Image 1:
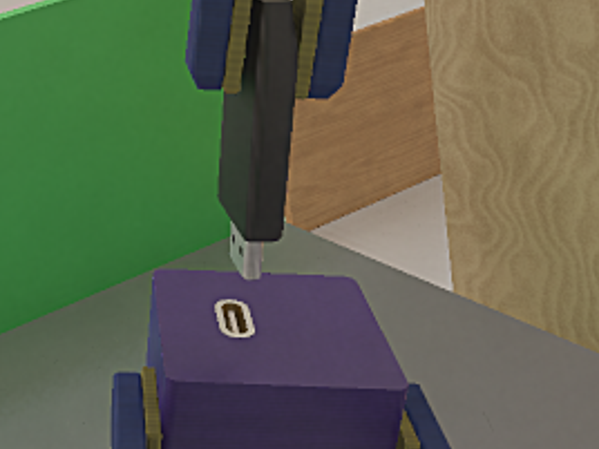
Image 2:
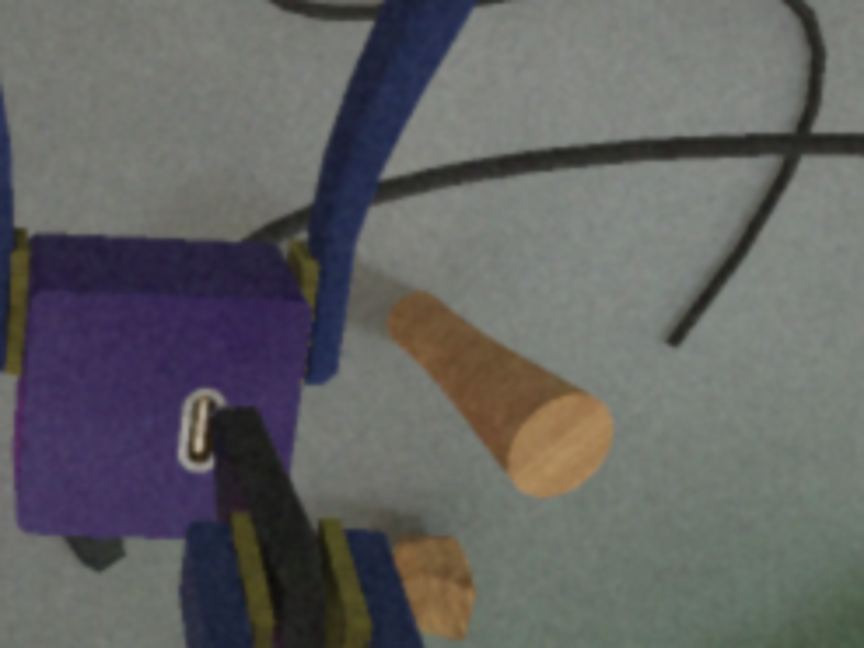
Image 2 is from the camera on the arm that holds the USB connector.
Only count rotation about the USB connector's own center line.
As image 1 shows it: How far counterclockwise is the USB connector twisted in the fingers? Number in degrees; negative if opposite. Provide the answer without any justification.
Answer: +8
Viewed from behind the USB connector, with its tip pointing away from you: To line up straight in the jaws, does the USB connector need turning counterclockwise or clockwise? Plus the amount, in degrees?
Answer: Clockwise, 8 degrees
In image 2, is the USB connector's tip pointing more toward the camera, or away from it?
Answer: Away
